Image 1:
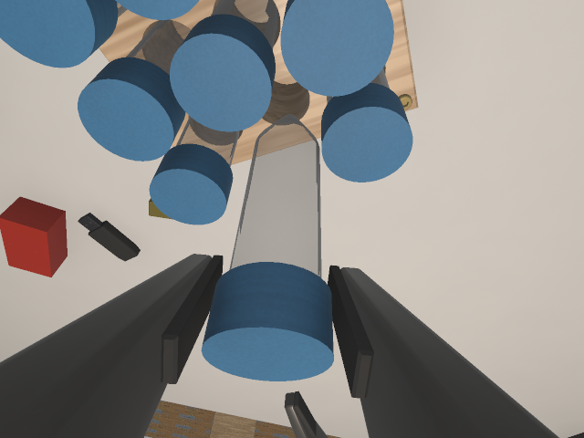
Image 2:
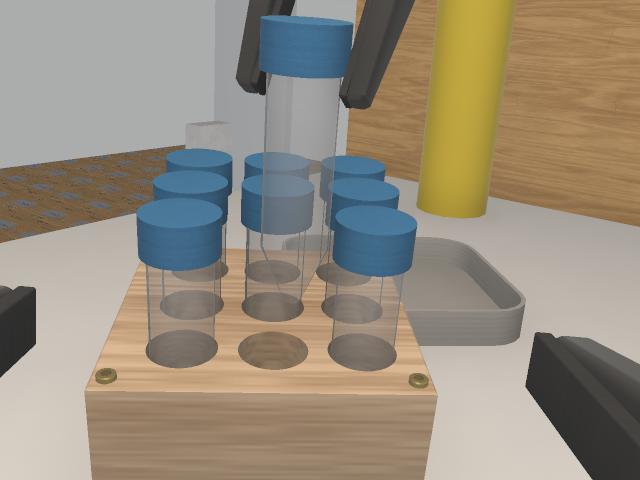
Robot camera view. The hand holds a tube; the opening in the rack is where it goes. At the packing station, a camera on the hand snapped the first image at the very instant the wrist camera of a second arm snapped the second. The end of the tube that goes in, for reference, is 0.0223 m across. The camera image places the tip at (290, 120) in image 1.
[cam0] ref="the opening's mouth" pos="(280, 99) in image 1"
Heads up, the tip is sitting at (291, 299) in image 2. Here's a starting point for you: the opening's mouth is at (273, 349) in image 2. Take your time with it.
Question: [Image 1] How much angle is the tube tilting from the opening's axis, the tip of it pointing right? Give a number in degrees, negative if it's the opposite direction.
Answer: 0

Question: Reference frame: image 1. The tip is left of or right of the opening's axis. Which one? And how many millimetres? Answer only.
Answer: Right, 4.7 mm

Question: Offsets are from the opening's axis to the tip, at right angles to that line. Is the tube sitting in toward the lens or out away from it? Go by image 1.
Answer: in
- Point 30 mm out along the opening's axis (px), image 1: (275, 140)
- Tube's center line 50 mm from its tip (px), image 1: (281, 214)
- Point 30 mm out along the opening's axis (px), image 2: (276, 273)
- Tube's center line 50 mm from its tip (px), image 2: (299, 157)
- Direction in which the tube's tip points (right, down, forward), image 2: [-0.07, 0.92, 0.39]
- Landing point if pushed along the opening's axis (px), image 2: (288, 349)
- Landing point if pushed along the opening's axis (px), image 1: (292, 95)
